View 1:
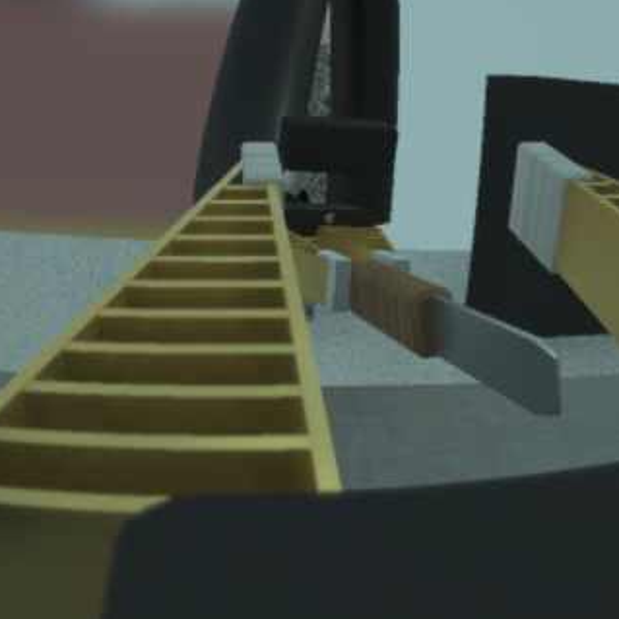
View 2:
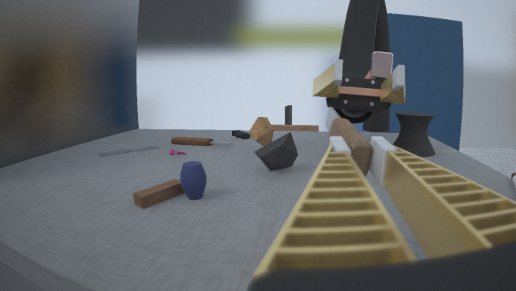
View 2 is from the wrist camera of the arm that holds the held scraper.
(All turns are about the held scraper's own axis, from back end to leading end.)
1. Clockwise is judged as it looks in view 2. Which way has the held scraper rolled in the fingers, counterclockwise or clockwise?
clockwise
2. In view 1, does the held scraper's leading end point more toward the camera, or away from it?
toward
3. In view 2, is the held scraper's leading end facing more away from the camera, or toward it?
away
